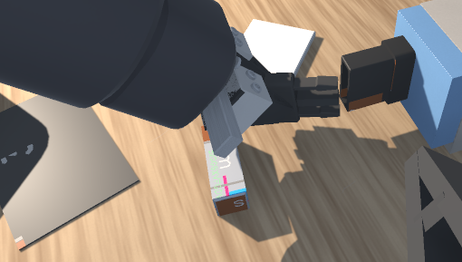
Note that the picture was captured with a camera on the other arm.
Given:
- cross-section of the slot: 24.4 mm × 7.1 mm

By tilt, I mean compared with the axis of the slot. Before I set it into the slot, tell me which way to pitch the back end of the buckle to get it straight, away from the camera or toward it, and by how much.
Toward the camera by 20°
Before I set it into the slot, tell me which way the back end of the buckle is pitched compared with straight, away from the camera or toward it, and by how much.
Away from the camera by 20°
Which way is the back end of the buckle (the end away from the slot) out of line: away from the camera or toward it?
Away from the camera
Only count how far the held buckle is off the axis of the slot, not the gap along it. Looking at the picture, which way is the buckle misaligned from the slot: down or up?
Down
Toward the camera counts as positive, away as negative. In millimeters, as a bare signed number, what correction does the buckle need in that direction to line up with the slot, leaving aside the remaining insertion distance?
4.6
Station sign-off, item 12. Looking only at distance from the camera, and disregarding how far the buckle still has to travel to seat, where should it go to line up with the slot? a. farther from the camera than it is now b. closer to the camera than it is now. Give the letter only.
b
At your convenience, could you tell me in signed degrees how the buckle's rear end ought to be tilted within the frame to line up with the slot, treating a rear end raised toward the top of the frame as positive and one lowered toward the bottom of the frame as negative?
-14°
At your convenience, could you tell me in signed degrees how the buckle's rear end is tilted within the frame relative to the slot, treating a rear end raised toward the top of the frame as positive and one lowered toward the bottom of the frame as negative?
+14°
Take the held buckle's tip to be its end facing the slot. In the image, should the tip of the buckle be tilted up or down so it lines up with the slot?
up
